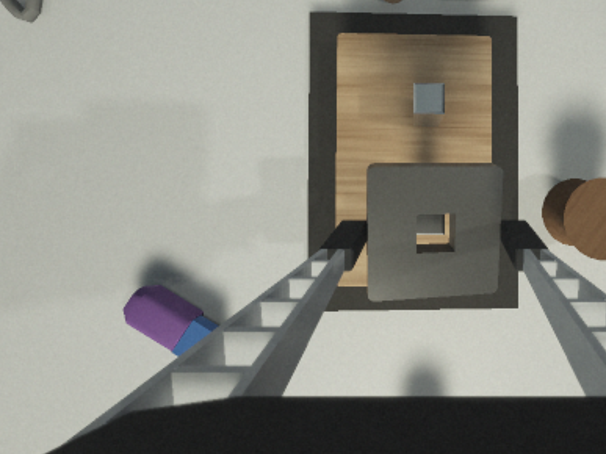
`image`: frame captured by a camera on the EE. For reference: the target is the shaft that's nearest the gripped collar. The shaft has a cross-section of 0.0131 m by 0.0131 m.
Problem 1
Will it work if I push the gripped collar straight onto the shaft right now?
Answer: No. Swing the gripped collar's tail end 8° left and 10° up in the image, pivoting on its leading end. Then slide it straight on.
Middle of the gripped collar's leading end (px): x=431, y=225
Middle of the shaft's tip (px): x=428, y=219
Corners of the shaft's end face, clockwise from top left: x=415, y=206, x=442, y=206, x=442, y=232, x=415, y=233
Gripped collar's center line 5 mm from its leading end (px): x=433, y=229
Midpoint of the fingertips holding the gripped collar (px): x=433, y=229
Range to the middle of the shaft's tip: 17.4 cm
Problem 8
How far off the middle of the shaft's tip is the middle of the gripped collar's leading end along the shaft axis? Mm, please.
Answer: Can't tell exactly when looking along the axis: about 11 to 30 mm. A look from the side would settle it.
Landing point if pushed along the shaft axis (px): x=428, y=219
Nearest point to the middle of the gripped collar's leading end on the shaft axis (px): x=431, y=226
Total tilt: 13°
